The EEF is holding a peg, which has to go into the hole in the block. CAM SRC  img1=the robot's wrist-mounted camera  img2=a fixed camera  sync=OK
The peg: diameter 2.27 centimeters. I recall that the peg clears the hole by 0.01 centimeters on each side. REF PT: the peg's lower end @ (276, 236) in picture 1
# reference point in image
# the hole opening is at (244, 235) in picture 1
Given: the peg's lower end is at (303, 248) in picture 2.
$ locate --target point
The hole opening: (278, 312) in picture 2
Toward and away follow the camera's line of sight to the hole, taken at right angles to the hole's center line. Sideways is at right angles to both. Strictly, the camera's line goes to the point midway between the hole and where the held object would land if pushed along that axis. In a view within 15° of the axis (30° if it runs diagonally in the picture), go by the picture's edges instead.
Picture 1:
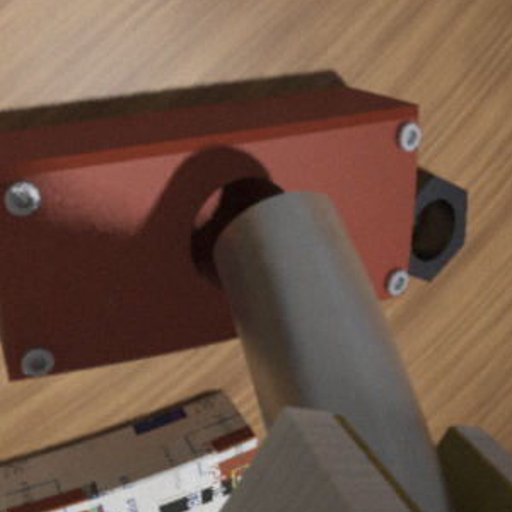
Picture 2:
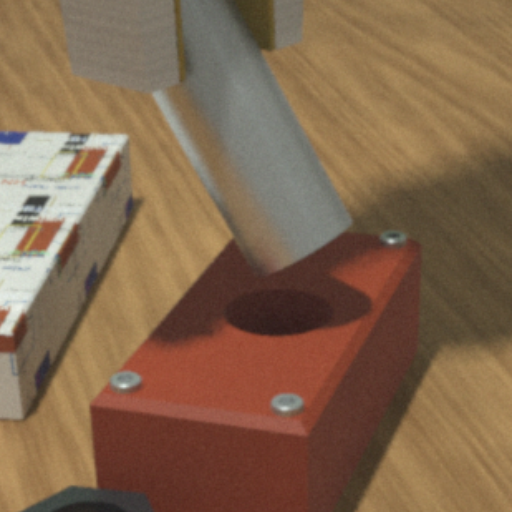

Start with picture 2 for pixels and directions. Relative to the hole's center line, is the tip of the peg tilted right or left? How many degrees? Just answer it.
right, 28.8 degrees

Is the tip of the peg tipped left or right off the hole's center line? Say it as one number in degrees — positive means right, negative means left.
+28.8

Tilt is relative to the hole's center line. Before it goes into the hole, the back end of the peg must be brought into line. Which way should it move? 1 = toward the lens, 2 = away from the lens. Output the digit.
1

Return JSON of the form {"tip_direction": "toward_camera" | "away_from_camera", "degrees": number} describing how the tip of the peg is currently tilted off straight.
{"tip_direction": "toward_camera", "degrees": 14.4}

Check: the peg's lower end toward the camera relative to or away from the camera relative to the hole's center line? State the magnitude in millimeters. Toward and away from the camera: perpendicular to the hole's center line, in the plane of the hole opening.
toward, 0.5 mm
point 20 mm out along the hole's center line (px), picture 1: (296, 276)
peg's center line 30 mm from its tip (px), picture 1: (335, 398)
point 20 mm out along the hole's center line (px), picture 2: (276, 220)
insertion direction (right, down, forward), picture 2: [0.01, 0.82, 0.57]
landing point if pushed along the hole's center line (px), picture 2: (303, 312)
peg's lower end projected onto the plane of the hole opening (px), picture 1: (239, 210)

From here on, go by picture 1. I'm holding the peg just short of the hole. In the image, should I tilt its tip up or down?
Down

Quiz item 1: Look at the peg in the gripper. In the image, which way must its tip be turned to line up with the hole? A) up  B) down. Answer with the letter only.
B

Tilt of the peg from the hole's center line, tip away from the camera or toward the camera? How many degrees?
toward, 18.9 degrees
